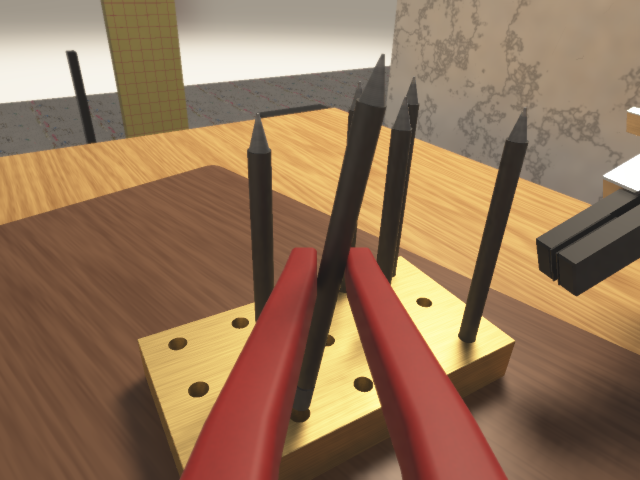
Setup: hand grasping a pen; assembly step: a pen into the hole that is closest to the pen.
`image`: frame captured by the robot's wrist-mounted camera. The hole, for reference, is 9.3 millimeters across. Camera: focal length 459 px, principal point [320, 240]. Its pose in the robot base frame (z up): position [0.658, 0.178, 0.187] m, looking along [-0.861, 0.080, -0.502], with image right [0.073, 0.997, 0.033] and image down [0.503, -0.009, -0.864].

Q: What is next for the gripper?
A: Tilt the pen's tail end 8.5° left, pivoting on its leading end. Move the pen 0.002 m towards the camera. Then push it straight in.
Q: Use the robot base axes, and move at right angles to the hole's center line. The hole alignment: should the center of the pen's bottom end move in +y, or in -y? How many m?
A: 0.000 m
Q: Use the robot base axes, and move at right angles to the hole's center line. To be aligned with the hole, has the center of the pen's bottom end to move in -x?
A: no
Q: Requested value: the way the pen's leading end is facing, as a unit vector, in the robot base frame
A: [-0.02, -0.15, -0.99]
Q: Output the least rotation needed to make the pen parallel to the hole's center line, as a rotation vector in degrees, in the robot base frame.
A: [8, -1, 0]
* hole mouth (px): [299, 413]
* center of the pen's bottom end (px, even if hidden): [299, 404]
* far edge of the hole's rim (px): [299, 404]
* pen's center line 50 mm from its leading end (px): [321, 314]
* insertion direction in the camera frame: [-0.03, 0.86, 0.50]
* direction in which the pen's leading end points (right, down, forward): [-0.18, 0.84, 0.50]
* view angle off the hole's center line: 39.1°
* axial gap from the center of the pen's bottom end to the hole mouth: 0.003 m
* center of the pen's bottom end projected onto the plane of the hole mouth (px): [299, 408]
